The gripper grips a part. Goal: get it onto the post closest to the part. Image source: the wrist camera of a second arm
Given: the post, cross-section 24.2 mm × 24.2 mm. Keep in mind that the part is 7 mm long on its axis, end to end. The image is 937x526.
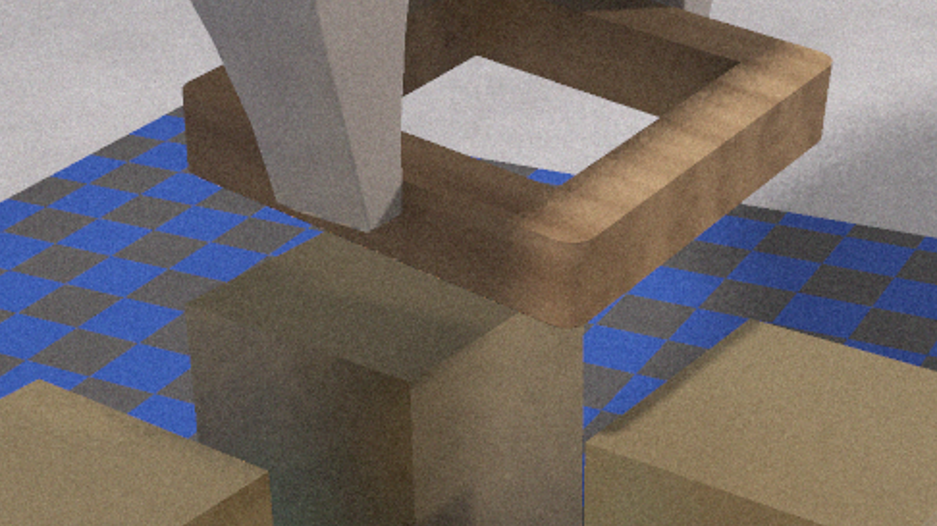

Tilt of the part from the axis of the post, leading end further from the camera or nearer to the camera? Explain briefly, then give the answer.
If it were straight, the part would be seen about 69° from end-on
It's seen about 62° from end-on
Its tail end leans 69 - 62 = 7° nearer to the camera, so its leading end points further from the camera
So: Further

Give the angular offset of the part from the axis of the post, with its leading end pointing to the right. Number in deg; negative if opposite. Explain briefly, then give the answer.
Leading end at (509, 153)
10 mm back along its center line: (514, 34)
If it were straight, that would be at (508, 28)
The difference has a component of 5.2 px to the right
At about 13.44 px/mm, that's 5.2 / 13.44 = 0.4 mm
Its tail end leans asin(0.4 / 10) = 2° that way, so its leading end points to the left
So: -2

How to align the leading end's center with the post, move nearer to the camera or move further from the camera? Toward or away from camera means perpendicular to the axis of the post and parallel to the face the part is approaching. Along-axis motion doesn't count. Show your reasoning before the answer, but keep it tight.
Leading end at (509, 153), post at (386, 287)
Gap along the axis ≈ 15.1 mm
Pushed straight on, it lands at (511, 327)
Its miss has a component of 43.8 px nearer to the camera
Scale that way ≈ 5.31 px/mm
Offset = 43.8 / 5.31 = 8.2 mm
So: Further

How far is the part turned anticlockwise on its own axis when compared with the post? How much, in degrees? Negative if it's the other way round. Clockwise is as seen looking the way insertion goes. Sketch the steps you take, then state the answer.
Across its leading end, its midline runs from (331, 88) to (712, 228)
Matched to the post, that would run from (331, 88) to (712, 228)
So it's rolled about 0°
So: 0

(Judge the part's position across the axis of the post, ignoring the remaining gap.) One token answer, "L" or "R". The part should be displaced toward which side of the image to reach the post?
L
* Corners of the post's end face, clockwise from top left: (184, 303), (367, 209), (584, 271), (409, 381)
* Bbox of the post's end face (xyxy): [184, 209, 584, 381]
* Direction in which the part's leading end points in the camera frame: [-0.01, 0.83, 0.56]
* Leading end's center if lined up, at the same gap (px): (378, 120)
